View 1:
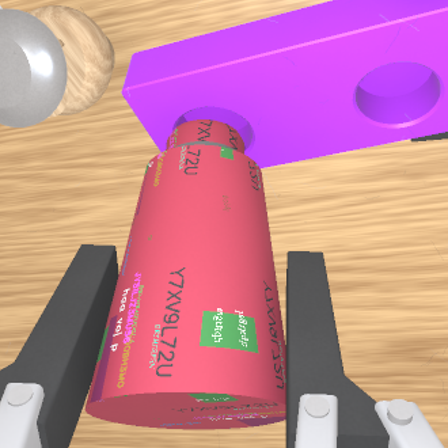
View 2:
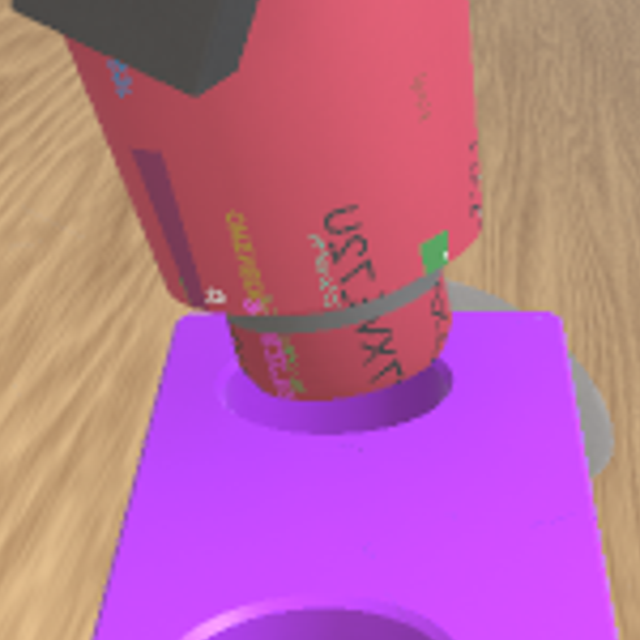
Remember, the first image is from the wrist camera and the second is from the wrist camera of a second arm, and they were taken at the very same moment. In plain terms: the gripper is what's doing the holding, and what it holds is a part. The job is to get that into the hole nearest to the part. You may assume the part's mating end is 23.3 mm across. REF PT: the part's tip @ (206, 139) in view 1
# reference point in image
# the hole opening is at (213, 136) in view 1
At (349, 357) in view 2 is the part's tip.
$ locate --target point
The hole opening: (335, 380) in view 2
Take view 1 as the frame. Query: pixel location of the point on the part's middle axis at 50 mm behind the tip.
(197, 301)
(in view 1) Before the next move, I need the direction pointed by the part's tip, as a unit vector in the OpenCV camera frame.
[0.00, -0.83, 0.55]
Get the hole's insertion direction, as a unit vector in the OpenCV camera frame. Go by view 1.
[0.04, -0.72, 0.69]
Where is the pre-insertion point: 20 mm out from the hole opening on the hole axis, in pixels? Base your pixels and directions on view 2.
(329, 205)
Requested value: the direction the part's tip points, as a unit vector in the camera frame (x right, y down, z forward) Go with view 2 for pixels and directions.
[0.15, 0.89, 0.44]
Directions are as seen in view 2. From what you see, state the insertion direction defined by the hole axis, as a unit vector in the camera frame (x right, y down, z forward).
[-0.03, 0.89, 0.45]
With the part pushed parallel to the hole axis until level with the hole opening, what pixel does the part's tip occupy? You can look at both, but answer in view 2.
(350, 374)
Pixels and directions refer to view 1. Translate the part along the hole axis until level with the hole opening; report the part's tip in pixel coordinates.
(206, 134)
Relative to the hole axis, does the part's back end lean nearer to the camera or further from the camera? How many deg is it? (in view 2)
further, 2°
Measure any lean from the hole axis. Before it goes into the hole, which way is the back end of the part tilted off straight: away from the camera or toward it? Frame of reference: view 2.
The back end is tilted 2° away from the camera.
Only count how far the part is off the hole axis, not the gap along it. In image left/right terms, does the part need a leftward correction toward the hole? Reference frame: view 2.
Yes
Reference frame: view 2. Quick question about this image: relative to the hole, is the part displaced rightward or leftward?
It's displaced rightward.
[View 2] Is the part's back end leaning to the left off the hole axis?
yes
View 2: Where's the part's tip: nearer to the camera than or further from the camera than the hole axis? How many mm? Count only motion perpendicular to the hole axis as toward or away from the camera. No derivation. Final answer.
further, 1.5 mm
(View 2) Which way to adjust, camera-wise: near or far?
Near.
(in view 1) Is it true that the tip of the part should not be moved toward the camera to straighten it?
Yes
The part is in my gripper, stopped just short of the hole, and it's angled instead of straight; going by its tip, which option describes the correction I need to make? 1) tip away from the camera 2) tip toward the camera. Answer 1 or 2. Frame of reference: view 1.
1
